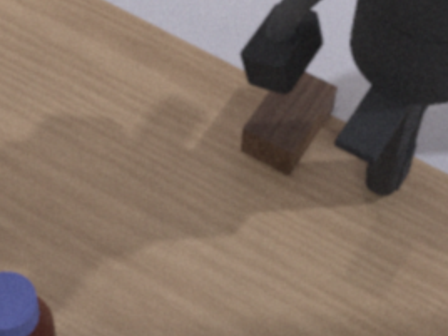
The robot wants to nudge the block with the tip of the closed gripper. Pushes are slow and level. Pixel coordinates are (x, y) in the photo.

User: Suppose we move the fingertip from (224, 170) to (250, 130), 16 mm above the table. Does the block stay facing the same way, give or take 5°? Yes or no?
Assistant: No
